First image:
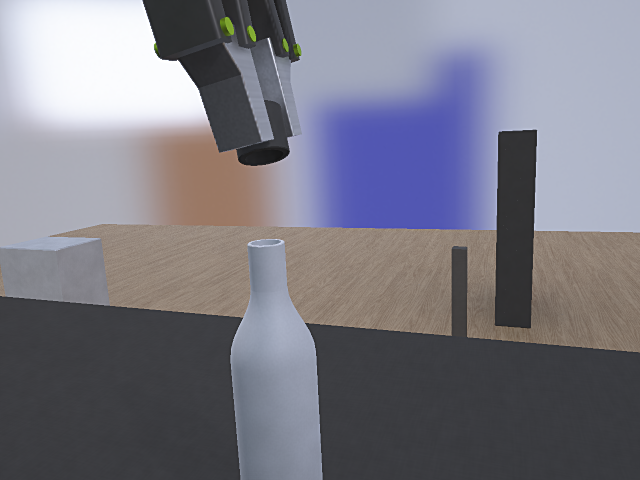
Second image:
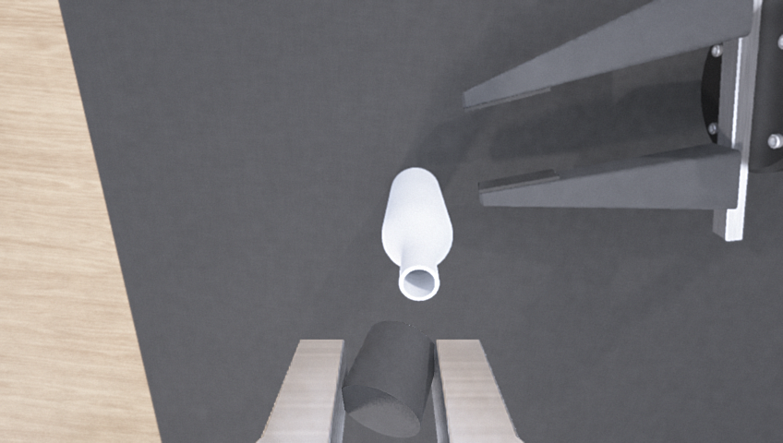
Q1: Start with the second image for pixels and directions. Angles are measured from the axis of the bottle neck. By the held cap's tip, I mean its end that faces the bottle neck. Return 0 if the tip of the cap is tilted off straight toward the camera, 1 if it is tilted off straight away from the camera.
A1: 0

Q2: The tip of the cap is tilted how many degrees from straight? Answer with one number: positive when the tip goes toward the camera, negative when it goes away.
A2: +14°

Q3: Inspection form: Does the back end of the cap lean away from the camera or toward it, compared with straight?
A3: The back end leans 14° away from the camera.

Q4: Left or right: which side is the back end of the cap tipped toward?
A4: Left

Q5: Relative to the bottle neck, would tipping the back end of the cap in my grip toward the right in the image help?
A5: Yes

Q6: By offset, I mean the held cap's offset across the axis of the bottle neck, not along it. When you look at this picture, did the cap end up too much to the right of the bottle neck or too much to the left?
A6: left
